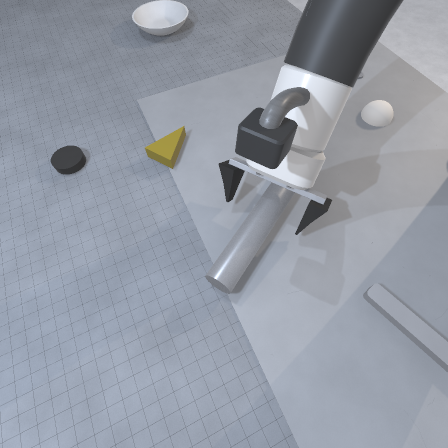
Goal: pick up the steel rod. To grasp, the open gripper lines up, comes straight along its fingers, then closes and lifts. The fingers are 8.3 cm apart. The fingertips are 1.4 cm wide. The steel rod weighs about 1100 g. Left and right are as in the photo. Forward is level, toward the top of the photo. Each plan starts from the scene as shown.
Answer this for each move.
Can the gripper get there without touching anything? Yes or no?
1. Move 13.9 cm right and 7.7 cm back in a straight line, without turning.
No
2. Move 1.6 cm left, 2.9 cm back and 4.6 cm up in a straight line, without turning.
Yes
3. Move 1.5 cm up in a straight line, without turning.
Yes
